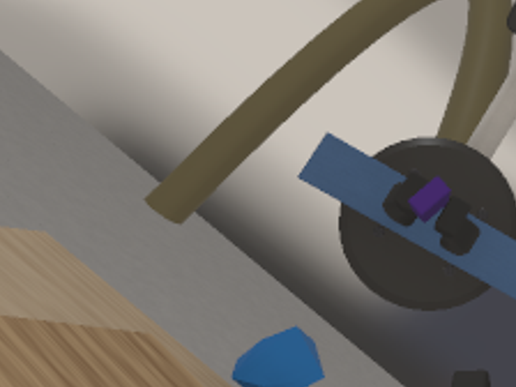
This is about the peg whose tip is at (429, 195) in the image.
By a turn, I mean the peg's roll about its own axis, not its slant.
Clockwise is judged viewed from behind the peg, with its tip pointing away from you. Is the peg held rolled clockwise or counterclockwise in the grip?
Counterclockwise
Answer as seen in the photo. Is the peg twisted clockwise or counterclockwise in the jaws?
Clockwise
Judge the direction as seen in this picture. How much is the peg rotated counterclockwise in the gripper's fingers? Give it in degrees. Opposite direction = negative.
-18
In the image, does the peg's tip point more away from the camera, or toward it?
Toward
